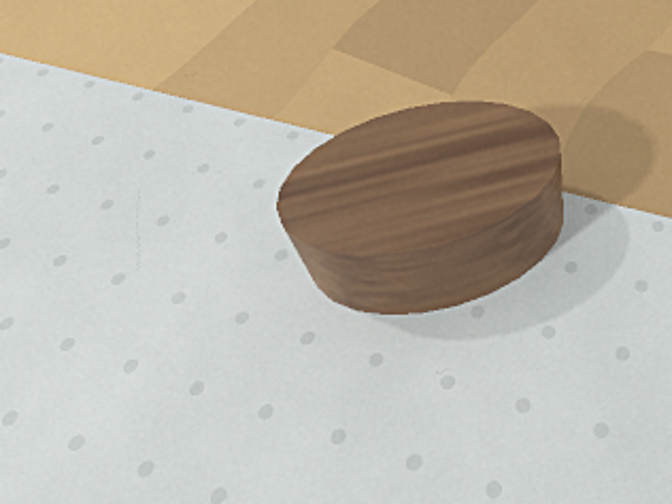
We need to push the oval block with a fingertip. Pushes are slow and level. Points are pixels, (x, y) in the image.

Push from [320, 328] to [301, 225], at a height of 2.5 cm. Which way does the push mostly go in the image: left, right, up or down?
up

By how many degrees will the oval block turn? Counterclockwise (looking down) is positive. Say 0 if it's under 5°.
-27
